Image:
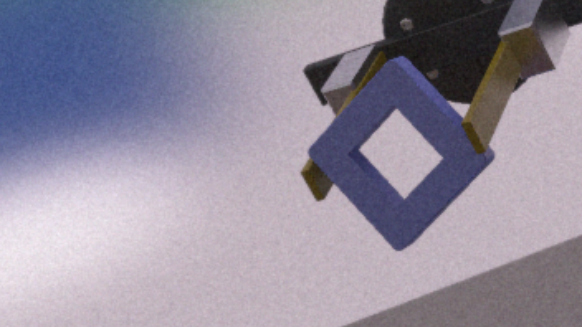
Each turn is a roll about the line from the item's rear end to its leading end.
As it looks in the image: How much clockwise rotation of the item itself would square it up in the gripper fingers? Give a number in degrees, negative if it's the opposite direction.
27.4
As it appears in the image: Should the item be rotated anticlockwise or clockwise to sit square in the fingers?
Clockwise
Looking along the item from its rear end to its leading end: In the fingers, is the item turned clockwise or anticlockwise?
Clockwise
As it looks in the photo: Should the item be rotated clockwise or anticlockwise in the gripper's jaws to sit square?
Clockwise
